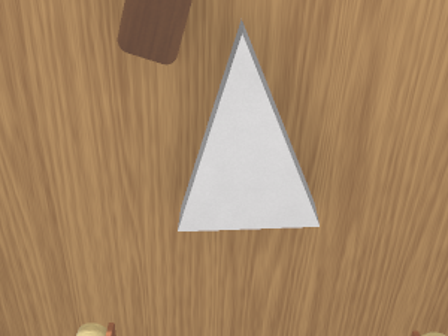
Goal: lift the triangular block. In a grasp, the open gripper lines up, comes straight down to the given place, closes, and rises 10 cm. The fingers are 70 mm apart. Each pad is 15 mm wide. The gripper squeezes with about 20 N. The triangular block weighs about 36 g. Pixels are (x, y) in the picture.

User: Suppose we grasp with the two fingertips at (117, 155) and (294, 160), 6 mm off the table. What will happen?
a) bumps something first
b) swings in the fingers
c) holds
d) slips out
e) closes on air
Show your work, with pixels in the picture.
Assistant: Way in: a finger hits the triangular block at (297, 171).
Answer: a
